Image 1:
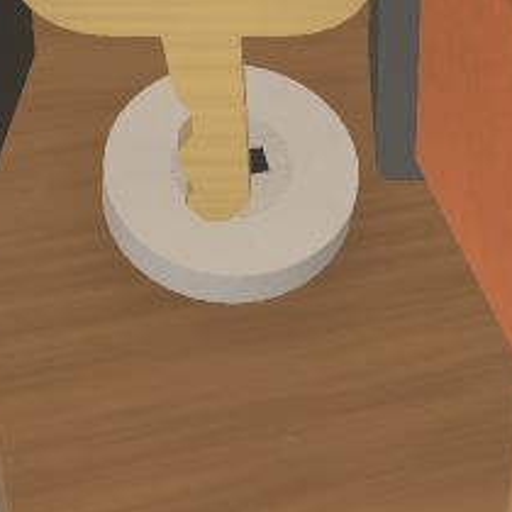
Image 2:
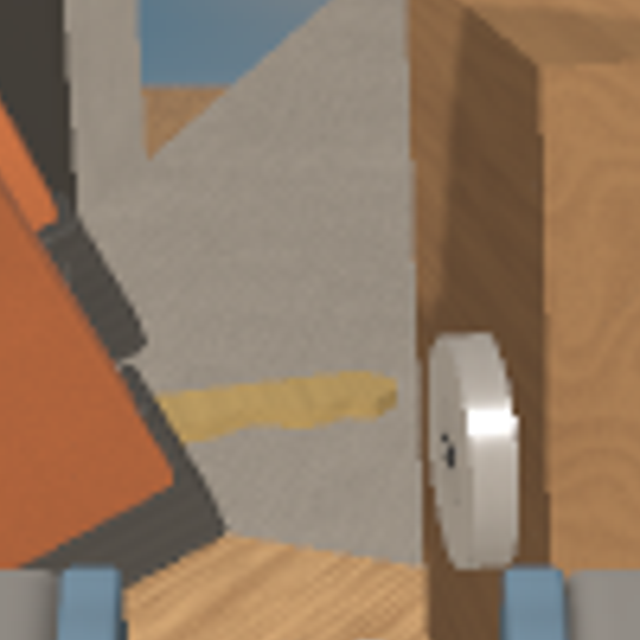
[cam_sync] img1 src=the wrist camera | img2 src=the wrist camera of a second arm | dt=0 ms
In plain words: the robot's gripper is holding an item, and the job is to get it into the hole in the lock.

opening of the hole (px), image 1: (232, 164)
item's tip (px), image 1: (217, 210)
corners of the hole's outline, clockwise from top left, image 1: (194, 157), (262, 146), (270, 171), (201, 182)
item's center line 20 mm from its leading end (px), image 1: (205, 83)
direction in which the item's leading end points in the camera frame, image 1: [0.00, 0.64, 0.77]
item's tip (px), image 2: (394, 392)
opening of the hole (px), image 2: (449, 453)
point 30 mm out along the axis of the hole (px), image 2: (178, 477)
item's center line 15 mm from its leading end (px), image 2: (259, 409)
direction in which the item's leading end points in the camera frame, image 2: [0.96, -0.11, 0.25]
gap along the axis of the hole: 6.6 mm
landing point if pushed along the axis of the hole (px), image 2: (454, 387)
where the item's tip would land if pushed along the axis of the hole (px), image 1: (212, 247)
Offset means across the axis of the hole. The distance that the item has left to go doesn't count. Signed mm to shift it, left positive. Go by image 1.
-0.9 mm
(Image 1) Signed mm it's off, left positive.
0.9 mm
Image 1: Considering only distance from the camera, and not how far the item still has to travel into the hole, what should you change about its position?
Move it farther from the camera
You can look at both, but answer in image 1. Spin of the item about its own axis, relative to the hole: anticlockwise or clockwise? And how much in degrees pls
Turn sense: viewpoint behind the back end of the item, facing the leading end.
16 degrees clockwise
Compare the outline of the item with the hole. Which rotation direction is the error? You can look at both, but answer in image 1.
Clockwise
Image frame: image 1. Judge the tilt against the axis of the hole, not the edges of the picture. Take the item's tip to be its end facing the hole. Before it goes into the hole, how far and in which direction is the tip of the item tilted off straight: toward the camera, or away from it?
2° away from the camera
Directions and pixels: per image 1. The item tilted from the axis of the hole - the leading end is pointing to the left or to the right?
right
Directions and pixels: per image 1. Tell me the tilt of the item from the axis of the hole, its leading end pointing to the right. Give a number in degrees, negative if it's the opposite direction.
+7
